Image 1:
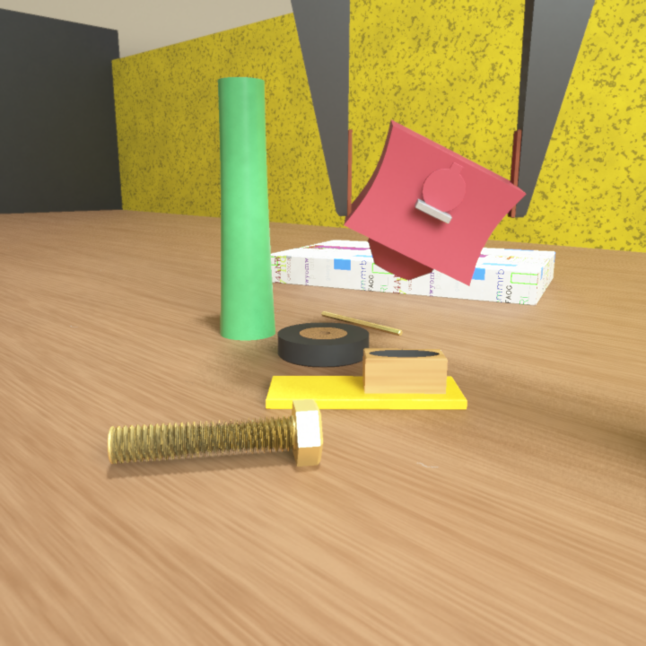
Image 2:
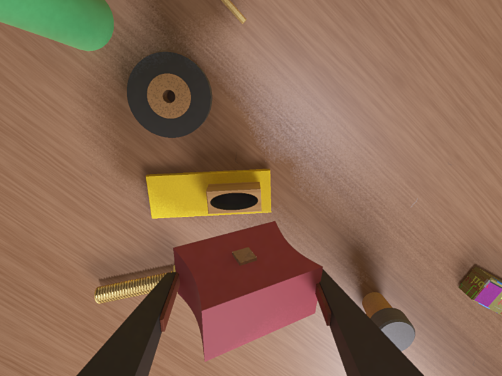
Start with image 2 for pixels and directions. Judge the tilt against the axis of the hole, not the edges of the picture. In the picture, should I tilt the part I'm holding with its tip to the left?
No
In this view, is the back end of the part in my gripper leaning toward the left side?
No
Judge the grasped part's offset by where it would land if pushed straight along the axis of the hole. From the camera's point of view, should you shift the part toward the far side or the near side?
The near side
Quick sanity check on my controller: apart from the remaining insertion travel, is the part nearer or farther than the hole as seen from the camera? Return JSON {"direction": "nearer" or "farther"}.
{"direction": "farther"}
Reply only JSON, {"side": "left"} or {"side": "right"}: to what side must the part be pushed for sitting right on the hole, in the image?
{"side": "right"}
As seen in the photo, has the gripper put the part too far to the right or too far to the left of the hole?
It has put it too far to the left.
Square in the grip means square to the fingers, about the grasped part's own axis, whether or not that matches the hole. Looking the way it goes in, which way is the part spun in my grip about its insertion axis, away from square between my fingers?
Clockwise
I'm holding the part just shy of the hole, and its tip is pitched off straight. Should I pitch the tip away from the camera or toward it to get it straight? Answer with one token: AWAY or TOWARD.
AWAY
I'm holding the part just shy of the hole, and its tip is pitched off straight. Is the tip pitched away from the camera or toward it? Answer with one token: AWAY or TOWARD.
TOWARD
